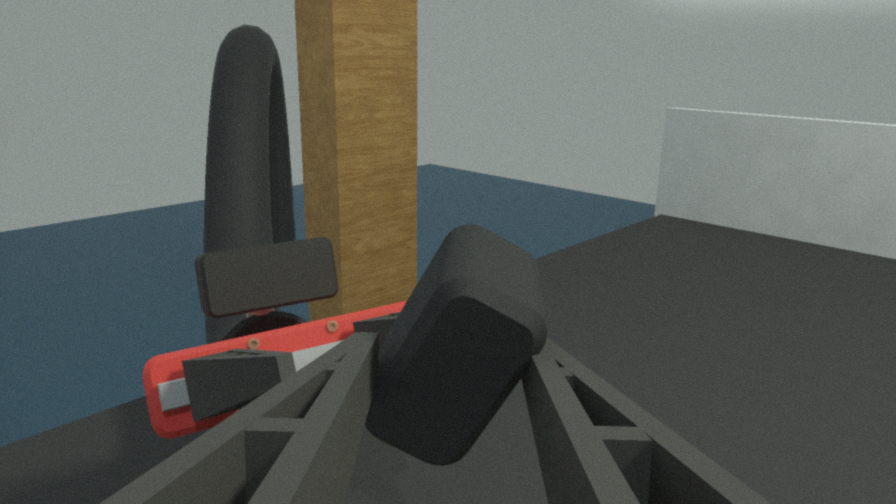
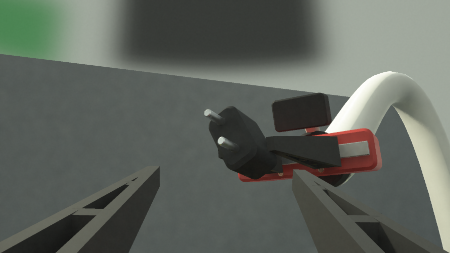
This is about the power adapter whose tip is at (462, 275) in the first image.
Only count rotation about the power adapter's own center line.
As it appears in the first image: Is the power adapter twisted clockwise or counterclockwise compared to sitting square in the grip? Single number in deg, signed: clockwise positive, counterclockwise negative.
28
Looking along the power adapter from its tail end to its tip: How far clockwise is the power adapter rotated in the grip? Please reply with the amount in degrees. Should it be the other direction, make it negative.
28
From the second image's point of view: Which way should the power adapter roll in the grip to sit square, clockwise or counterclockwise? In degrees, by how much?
28° clockwise
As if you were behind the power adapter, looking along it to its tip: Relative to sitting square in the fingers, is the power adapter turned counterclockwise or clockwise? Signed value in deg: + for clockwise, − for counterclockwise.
28
